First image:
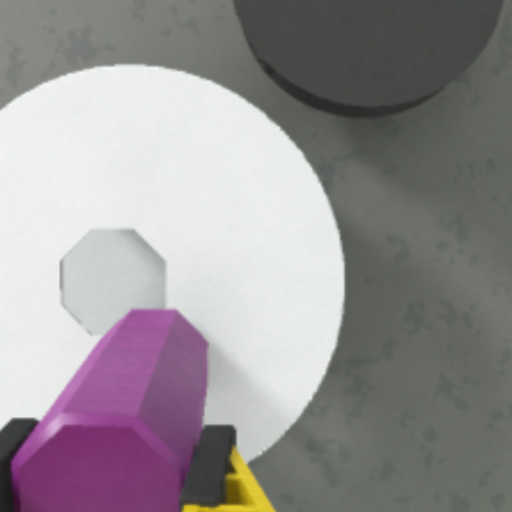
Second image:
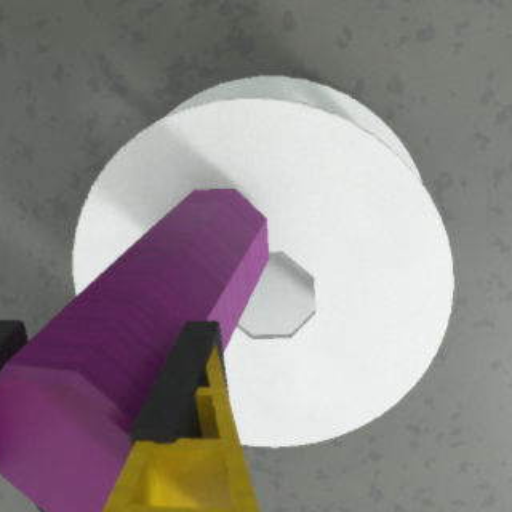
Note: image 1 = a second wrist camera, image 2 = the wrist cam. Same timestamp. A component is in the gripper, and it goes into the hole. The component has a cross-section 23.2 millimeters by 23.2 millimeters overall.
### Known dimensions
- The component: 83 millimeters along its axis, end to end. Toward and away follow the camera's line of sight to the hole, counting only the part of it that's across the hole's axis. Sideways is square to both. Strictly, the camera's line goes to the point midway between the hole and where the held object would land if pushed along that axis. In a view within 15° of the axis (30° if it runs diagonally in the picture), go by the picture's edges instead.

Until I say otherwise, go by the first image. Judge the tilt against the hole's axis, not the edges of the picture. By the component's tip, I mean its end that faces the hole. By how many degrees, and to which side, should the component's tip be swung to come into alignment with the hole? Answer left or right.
4.2 degrees, right

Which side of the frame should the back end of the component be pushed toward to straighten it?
Left

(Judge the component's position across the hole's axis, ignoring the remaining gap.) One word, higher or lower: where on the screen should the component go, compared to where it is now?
higher

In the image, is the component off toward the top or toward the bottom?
Bottom

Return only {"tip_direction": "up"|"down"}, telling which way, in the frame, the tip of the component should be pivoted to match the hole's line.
{"tip_direction": "down"}

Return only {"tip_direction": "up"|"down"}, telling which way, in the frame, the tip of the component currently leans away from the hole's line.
{"tip_direction": "up"}

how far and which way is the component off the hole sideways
9.2 mm right

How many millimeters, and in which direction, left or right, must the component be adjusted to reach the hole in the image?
9.2 mm, left
